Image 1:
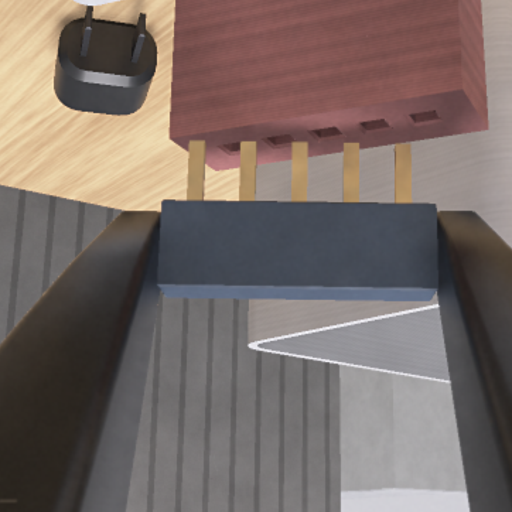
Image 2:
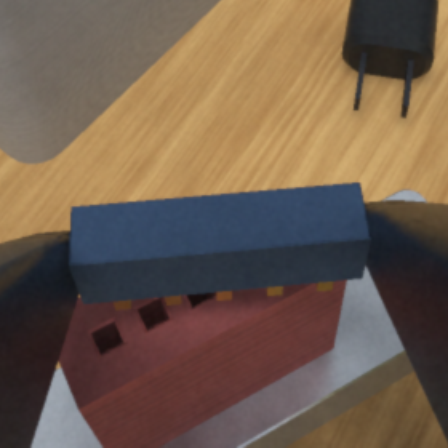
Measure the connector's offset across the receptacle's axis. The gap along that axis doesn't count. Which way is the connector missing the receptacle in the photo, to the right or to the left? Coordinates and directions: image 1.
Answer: It's missing it to the left.

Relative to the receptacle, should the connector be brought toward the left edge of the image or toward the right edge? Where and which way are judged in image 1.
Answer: It should be brought toward the right edge.

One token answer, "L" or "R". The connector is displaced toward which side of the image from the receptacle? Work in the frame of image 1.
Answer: L

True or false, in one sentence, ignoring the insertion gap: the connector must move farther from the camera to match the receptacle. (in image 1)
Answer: True, it must move farther from the camera.

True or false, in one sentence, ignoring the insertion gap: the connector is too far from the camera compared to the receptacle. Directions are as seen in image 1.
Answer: False, it is not too far from the camera.

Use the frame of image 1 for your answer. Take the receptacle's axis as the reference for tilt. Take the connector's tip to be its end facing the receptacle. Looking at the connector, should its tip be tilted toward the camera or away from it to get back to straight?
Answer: away

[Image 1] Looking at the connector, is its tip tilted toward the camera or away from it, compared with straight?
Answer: toward

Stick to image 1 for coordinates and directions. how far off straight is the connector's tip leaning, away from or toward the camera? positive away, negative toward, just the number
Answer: -2.4°

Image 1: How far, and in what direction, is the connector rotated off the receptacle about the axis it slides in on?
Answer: 23.1 degrees clockwise
